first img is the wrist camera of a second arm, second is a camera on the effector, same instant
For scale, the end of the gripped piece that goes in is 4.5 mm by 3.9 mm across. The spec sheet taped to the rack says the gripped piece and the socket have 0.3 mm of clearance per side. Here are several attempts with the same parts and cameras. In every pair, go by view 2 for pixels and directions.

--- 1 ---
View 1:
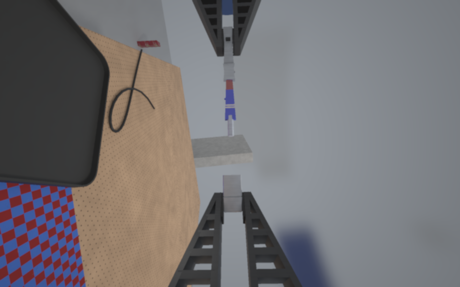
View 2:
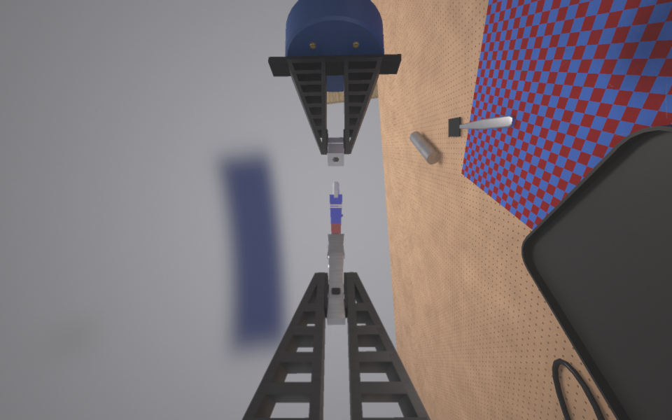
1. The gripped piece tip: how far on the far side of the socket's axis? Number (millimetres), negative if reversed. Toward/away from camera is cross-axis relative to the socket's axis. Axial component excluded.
0.0
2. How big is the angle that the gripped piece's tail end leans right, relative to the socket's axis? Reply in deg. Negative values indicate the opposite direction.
0
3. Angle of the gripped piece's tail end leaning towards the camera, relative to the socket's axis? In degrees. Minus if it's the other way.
0

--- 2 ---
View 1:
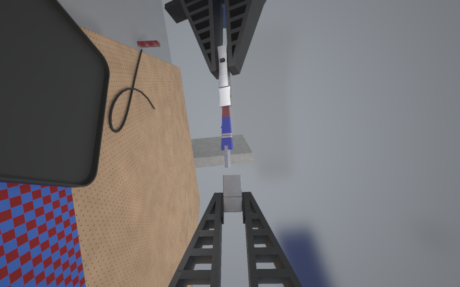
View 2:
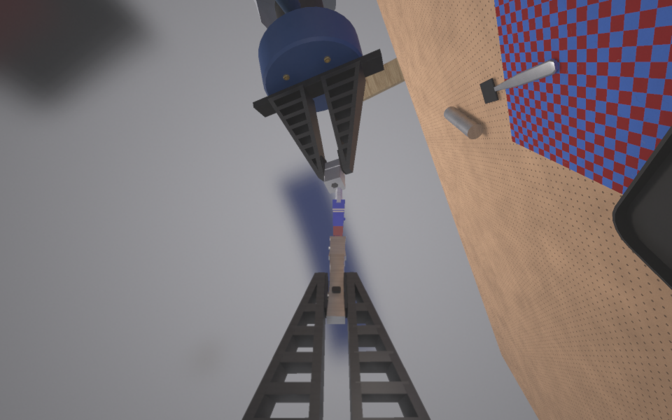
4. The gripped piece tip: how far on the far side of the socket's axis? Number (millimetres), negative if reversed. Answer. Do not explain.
-0.7
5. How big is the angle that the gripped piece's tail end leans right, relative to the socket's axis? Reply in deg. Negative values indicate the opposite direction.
-1
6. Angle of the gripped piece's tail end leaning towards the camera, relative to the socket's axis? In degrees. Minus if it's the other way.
4

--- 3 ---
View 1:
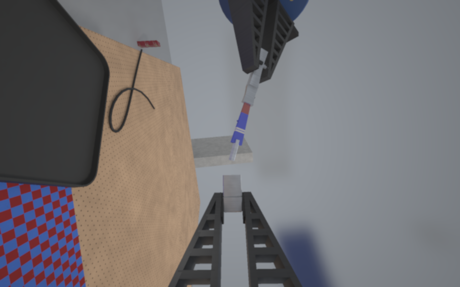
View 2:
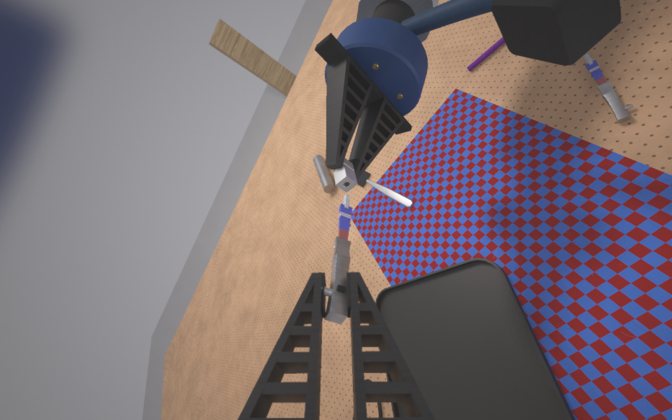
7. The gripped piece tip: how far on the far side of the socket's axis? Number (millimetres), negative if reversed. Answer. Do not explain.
1.3
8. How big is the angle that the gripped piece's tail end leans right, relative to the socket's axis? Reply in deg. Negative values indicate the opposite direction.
-9
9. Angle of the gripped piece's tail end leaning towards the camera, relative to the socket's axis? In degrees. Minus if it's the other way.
15
